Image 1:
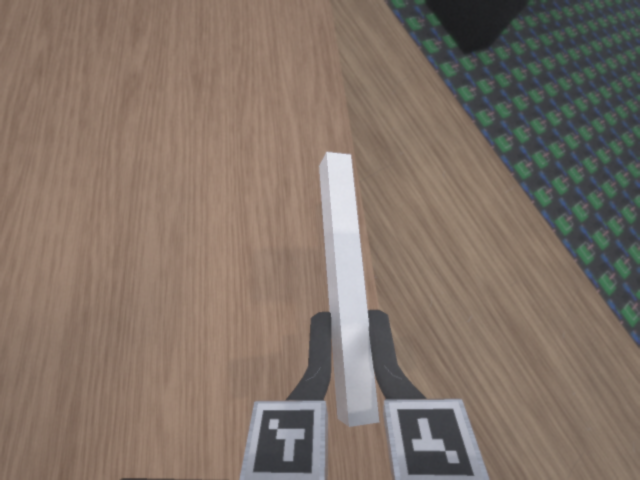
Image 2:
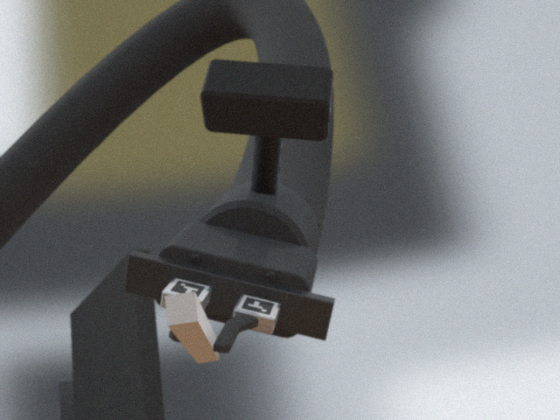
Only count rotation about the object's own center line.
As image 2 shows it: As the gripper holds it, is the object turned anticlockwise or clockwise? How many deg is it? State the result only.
22° anticlockwise

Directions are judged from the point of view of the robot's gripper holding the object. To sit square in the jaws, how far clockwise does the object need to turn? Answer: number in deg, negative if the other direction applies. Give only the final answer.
-22
